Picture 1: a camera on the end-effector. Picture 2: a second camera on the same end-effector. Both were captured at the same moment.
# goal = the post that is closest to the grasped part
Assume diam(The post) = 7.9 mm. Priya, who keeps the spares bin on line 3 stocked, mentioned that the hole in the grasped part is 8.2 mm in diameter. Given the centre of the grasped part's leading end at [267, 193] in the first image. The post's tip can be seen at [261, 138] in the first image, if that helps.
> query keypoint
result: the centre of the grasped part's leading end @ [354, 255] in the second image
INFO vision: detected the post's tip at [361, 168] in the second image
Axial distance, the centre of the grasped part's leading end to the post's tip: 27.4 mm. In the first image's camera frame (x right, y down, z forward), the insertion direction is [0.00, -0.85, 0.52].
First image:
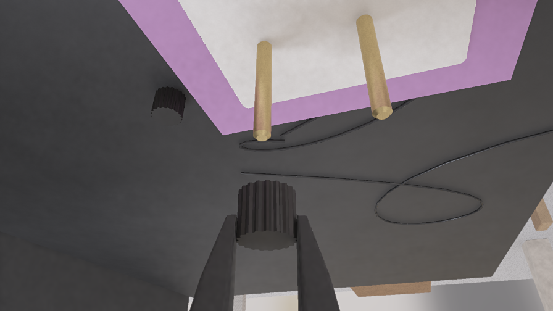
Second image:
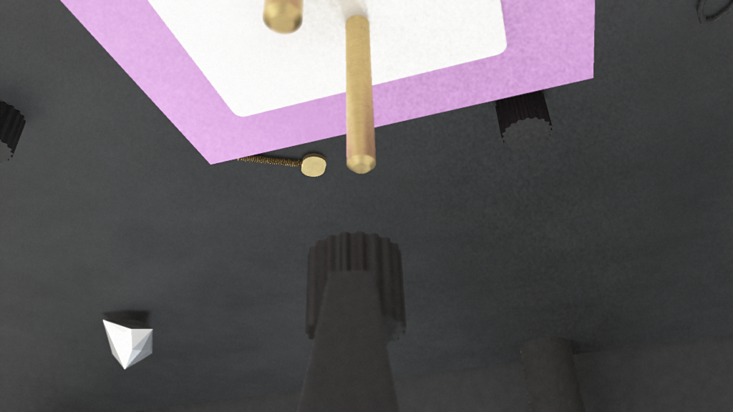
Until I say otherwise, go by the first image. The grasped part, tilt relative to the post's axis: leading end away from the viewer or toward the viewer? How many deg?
0.0°
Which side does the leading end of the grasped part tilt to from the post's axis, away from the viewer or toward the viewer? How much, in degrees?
0.0°
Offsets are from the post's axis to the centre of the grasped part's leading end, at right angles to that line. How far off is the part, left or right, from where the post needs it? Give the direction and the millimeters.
2.6 mm right
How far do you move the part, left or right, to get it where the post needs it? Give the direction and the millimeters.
2.6 mm left
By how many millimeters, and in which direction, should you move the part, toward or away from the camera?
2.4 mm away from the camera
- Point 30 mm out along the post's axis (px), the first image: [260, 201]
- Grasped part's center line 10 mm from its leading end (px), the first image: [266, 217]
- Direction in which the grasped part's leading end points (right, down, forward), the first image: [-0.01, -0.85, 0.52]
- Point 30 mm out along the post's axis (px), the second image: [364, 269]
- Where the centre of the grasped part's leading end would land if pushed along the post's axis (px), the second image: [352, 162]
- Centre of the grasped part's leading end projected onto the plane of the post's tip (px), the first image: [268, 135]
